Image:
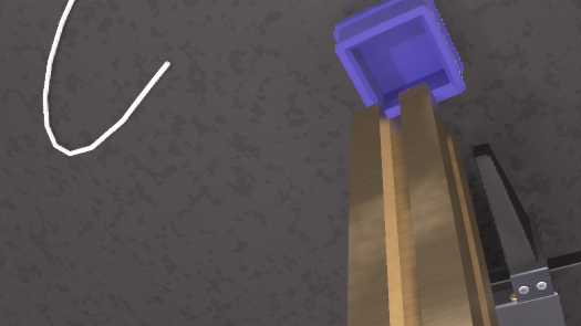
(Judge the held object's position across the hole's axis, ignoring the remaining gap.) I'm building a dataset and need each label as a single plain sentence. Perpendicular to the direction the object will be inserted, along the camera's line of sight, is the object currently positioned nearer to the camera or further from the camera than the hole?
It is positioned further from the camera.
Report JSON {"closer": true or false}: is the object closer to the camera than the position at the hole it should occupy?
{"closer": false}
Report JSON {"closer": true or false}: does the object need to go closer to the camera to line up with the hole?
{"closer": true}
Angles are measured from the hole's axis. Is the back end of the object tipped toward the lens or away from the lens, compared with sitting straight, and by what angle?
Away from the lens, 6°
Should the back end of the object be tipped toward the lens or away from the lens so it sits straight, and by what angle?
Toward the lens, 6°
